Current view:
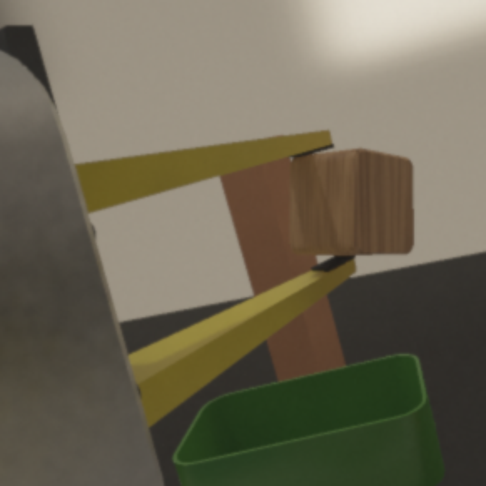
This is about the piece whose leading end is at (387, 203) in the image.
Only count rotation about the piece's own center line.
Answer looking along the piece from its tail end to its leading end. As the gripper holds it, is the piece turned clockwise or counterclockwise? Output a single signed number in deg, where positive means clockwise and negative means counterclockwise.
-17
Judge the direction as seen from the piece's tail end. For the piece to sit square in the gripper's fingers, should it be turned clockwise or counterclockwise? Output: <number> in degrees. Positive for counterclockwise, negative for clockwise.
-17
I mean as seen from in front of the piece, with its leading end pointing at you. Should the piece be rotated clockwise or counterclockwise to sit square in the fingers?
counterclockwise
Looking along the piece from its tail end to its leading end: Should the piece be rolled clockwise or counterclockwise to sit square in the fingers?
clockwise
